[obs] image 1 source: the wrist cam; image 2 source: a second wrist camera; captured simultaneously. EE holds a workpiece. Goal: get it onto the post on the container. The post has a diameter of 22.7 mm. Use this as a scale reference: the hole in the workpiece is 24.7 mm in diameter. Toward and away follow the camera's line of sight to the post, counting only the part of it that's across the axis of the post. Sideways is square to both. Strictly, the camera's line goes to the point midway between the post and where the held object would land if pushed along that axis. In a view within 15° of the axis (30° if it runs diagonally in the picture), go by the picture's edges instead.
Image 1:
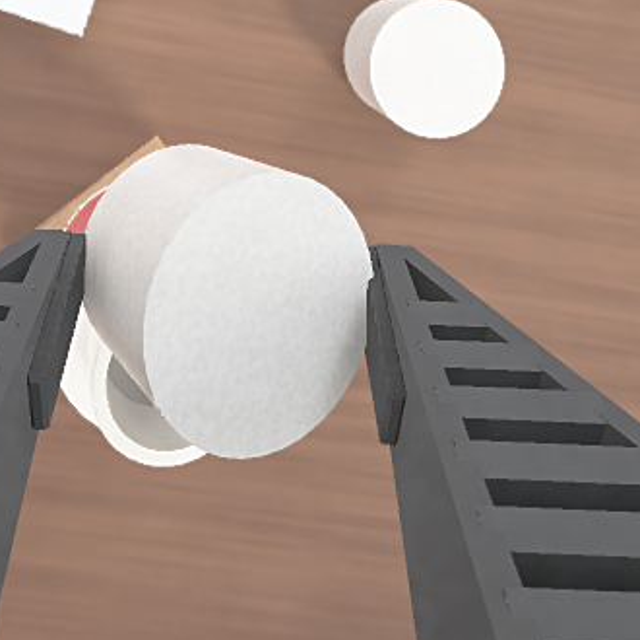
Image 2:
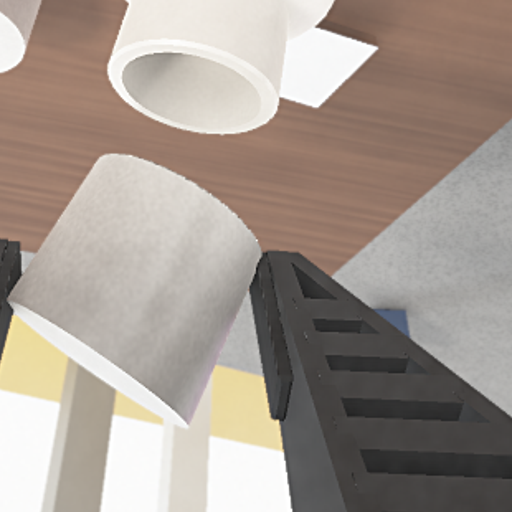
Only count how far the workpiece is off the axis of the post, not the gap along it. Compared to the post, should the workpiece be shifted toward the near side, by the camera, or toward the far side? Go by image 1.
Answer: Toward the far side, 18 mm.
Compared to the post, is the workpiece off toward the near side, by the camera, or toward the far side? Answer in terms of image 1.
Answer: Toward the near side, 18 mm.
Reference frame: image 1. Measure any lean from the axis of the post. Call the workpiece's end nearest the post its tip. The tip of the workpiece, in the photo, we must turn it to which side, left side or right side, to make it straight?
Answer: right
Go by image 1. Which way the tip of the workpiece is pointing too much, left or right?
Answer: It points too much to the left.
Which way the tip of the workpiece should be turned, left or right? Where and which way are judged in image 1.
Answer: It should be turned to the right.
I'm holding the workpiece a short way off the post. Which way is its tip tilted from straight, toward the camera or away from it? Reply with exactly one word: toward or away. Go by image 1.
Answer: toward
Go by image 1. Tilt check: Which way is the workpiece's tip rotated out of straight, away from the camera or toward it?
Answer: The tip is rotated 7.1° toward the camera.
